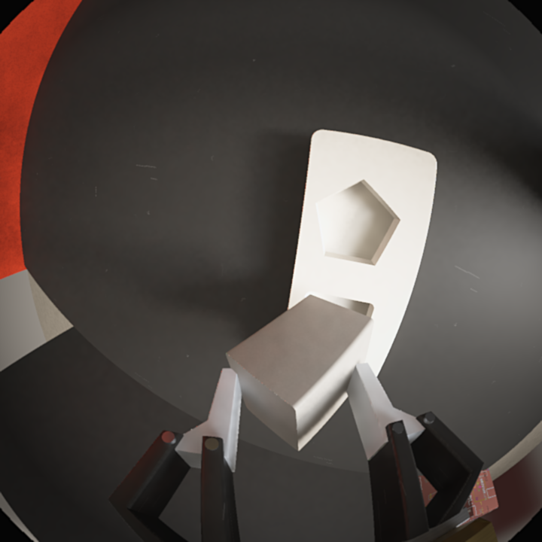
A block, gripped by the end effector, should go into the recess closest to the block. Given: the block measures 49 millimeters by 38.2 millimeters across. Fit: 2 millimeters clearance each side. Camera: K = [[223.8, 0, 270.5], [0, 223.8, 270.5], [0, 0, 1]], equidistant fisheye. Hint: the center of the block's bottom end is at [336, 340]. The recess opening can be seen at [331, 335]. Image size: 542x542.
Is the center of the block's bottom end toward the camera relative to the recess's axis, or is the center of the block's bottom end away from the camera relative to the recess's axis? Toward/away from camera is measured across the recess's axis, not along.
Toward

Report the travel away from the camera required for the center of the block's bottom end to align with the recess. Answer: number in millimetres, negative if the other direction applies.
6.4

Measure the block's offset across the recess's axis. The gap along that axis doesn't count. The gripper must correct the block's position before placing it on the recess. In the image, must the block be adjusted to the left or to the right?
To the left

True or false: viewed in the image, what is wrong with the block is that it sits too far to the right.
True

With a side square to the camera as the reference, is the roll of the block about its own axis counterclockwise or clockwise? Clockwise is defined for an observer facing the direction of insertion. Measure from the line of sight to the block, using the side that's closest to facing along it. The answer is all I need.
Counterclockwise

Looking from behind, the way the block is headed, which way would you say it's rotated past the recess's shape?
Counterclockwise.

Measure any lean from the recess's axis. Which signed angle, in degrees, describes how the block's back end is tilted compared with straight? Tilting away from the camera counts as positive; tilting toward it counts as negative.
+10°

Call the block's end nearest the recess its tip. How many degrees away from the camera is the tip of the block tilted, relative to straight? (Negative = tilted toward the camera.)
-10°

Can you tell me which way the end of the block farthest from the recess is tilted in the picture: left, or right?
Left

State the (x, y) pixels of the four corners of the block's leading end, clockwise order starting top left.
[308, 292], [374, 318], [359, 381], [309, 354]

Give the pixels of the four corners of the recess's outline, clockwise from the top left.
[306, 290], [376, 303], [351, 371], [291, 359]

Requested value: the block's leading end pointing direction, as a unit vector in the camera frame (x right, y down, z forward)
[0.71, -0.39, 0.58]

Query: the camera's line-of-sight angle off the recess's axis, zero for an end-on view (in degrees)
33°

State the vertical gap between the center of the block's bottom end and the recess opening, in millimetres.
15.6 mm

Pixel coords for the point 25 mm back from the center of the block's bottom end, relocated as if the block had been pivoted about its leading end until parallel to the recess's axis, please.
[335, 370]

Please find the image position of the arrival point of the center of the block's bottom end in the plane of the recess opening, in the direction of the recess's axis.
[336, 326]

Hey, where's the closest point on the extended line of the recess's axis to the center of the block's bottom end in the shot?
[330, 350]
